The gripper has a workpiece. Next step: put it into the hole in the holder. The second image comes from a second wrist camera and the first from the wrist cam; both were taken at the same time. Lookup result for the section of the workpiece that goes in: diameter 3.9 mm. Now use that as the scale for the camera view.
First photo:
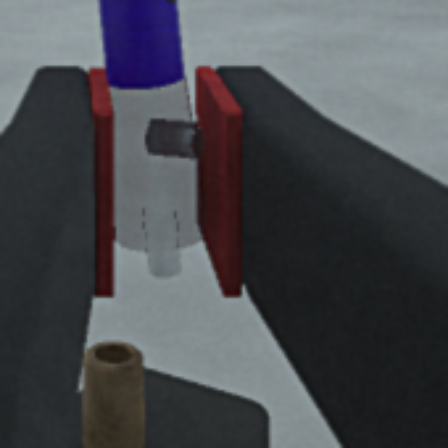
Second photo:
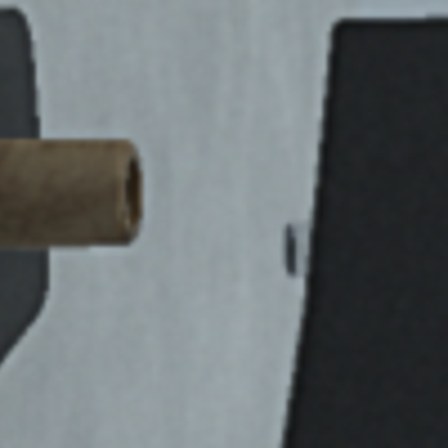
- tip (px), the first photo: (165, 271)
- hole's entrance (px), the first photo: (113, 353)
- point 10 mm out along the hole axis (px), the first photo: (113, 268)
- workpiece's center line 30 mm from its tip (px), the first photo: (139, 19)
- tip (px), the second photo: (289, 250)
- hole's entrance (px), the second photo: (133, 192)
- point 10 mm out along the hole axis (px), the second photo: (286, 190)
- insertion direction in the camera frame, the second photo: [-1.00, 0.01, 0.01]
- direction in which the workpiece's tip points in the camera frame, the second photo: [-0.99, 0.05, 0.11]
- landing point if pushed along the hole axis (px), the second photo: (148, 251)
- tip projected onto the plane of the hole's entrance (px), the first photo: (165, 352)
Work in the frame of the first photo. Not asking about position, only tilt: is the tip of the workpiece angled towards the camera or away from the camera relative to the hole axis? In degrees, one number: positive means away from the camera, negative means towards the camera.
2
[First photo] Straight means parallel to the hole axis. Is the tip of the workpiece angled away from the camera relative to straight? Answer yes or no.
yes
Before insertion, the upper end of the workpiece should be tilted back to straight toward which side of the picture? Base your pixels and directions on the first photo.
Right
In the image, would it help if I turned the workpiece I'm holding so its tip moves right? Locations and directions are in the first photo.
No
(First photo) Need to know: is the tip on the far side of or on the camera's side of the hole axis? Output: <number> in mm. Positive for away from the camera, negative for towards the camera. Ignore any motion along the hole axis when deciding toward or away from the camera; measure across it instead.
0.5
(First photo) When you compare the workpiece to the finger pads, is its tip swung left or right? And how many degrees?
right, 6°
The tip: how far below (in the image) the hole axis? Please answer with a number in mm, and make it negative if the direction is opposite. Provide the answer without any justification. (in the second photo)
4.0
